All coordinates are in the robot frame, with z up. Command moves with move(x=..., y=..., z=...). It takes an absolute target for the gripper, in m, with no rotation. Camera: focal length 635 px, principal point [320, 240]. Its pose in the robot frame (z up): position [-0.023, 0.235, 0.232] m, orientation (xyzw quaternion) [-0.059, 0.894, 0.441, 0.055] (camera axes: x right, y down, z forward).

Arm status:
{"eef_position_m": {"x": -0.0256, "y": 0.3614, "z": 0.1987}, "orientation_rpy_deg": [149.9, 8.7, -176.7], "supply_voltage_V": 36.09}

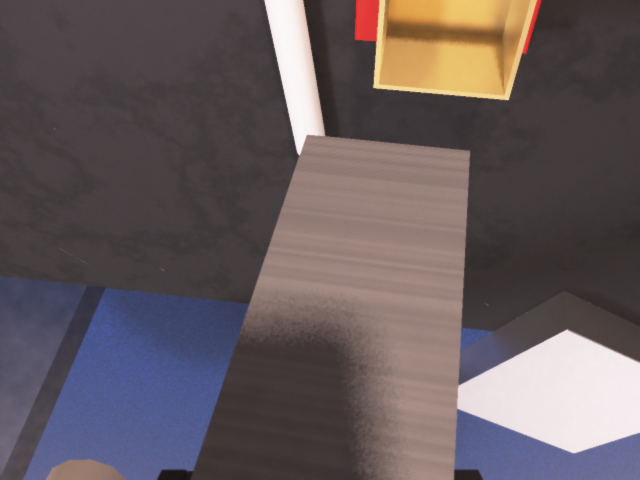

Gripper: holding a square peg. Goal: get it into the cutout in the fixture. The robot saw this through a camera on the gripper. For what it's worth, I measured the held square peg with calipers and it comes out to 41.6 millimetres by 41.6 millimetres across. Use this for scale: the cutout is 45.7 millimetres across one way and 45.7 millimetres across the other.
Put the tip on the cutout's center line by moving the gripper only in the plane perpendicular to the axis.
move(x=-0.0410, y=0.3547, z=0.1987)
